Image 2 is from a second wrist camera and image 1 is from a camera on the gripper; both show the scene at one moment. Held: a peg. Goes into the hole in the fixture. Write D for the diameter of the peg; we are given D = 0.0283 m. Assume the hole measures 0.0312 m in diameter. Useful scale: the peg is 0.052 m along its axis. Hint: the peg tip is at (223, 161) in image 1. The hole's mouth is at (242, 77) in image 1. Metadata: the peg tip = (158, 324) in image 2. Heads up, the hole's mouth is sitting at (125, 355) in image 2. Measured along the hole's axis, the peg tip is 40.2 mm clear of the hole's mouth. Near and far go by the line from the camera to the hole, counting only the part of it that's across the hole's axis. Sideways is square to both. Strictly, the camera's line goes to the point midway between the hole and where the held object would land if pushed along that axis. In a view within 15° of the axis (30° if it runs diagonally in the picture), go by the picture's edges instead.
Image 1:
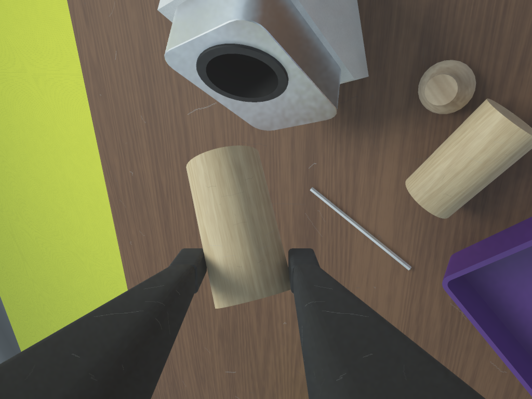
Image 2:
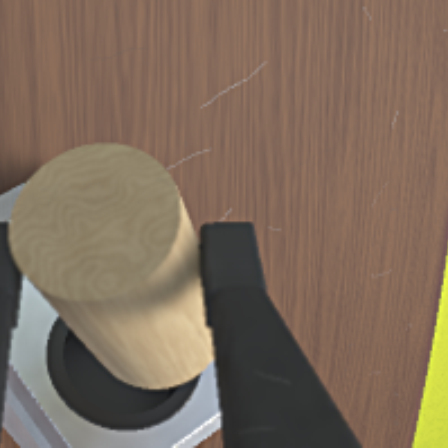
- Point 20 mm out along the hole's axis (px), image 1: (234, 120)
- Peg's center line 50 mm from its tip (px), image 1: (253, 291)
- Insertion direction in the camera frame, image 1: [0.14, -0.96, 0.25]
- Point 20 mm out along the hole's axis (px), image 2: (138, 332)
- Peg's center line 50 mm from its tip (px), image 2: (97, 225)
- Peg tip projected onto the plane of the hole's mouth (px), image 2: (128, 371)
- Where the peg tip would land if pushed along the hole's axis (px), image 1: (239, 71)

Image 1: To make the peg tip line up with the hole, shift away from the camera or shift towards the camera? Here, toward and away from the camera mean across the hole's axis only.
Away

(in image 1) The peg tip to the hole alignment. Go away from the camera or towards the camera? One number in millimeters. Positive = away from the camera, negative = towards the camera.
4
